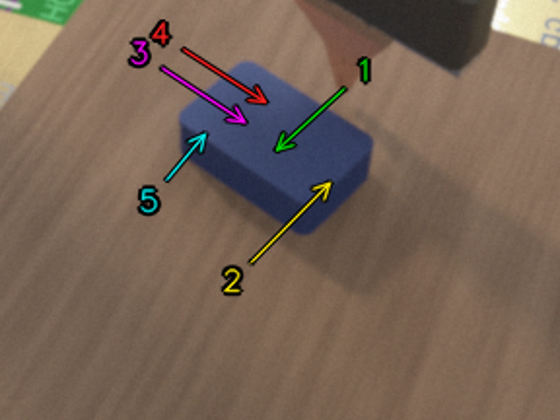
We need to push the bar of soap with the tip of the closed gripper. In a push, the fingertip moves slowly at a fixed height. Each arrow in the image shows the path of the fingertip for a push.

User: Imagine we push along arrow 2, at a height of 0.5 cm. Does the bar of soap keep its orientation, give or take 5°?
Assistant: No
